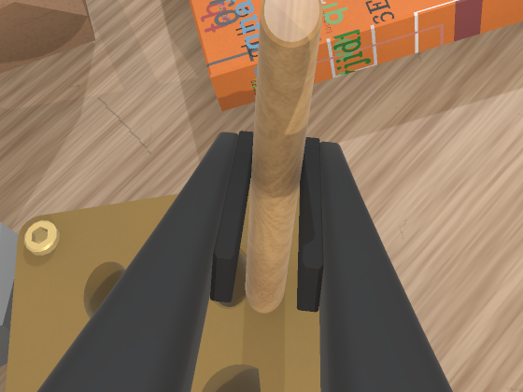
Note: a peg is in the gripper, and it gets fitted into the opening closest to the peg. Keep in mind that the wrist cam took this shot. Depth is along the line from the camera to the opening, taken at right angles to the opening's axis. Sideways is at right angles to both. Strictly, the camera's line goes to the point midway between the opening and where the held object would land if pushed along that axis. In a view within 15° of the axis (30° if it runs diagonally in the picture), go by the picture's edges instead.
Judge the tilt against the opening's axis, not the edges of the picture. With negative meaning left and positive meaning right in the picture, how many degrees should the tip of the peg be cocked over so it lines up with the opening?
12°
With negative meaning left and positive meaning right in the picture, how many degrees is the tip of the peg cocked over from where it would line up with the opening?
-12°
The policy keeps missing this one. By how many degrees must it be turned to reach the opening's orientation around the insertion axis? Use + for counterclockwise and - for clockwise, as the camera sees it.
10°
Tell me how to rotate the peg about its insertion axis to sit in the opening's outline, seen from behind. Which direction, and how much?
Counterclockwise, 10 degrees
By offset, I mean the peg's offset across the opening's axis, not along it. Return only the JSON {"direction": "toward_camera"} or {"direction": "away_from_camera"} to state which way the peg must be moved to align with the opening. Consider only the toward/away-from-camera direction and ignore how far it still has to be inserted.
{"direction": "away_from_camera"}
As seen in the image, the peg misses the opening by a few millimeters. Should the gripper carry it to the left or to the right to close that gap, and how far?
To the left, 5.3 mm
